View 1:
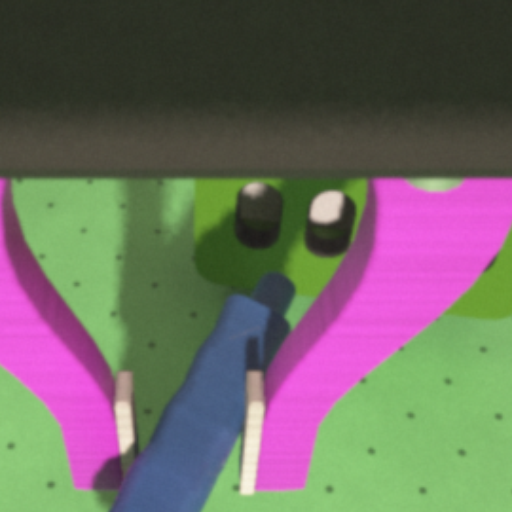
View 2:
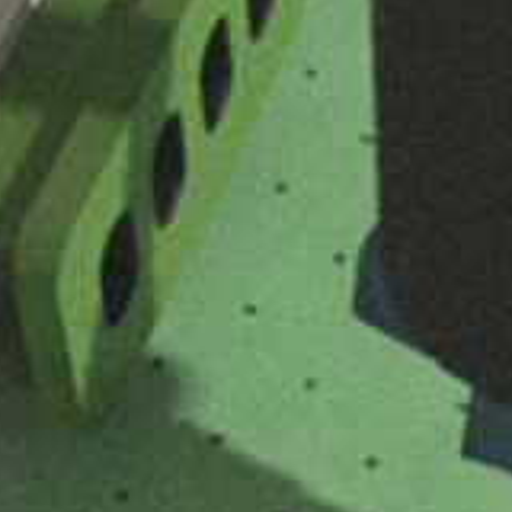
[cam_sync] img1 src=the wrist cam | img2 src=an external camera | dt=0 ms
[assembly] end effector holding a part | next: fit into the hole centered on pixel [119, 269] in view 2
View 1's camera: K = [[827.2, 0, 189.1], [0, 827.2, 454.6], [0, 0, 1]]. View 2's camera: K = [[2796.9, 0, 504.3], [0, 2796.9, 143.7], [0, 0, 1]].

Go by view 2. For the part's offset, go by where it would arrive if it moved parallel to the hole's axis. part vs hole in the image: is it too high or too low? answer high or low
high
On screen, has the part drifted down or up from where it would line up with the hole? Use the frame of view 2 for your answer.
Up
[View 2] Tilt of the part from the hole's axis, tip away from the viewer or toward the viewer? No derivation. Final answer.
Away
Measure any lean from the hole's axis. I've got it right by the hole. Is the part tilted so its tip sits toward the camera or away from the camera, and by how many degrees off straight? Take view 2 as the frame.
Tip away from the camera, 7°
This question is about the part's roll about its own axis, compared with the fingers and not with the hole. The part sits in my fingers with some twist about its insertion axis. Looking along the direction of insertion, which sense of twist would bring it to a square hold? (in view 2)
Counterclockwise
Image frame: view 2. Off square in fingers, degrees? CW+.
+12°
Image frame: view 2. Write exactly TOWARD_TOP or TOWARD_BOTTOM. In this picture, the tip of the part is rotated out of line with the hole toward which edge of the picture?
TOWARD_TOP
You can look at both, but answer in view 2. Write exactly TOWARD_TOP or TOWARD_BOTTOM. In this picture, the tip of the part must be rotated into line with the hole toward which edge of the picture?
TOWARD_BOTTOM
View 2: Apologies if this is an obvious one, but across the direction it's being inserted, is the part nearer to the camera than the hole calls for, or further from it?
nearer
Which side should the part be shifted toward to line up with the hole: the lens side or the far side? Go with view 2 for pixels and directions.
the far side
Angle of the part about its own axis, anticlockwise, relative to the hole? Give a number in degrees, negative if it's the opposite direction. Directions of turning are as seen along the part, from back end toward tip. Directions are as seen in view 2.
-12
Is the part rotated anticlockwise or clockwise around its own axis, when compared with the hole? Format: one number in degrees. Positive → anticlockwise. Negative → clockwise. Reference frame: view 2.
-12
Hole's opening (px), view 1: (258,217)
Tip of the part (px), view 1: (272,299)
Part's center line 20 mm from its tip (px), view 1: (228,381)
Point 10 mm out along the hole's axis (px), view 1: (251,252)
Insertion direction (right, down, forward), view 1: [0.18, -0.82, 0.54]
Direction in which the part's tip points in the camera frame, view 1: [0.41, -0.76, 0.50]
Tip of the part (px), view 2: (370,265)
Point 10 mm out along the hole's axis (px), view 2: (204,294)
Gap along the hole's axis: 27 mm
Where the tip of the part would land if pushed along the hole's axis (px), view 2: (135,198)
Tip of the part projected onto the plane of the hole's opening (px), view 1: (290,198)
